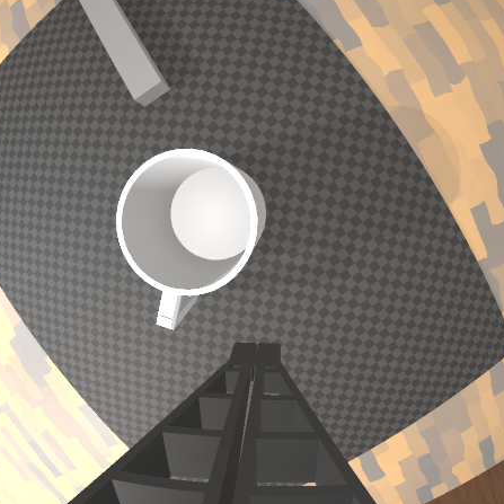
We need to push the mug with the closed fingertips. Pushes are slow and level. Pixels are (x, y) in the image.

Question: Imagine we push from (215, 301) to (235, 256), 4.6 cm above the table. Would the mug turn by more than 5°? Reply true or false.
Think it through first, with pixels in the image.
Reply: In the image, it goes mostly up.
The center of mass is at (202, 225).
The push's line passes right of the center of mass.
Pushing up, right of the center of mass, turns it counterclockwise.
Answer: true
